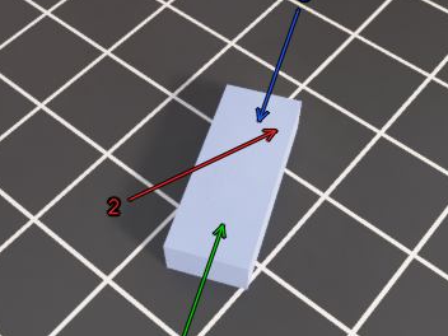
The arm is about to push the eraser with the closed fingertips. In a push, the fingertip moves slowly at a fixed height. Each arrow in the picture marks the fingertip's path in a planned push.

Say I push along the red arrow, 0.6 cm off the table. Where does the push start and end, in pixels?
From (129, 199) to (275, 130)

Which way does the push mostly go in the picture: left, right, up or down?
right

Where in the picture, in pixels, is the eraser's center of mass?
(236, 181)

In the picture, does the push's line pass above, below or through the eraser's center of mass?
Above it

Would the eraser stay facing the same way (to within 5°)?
No.
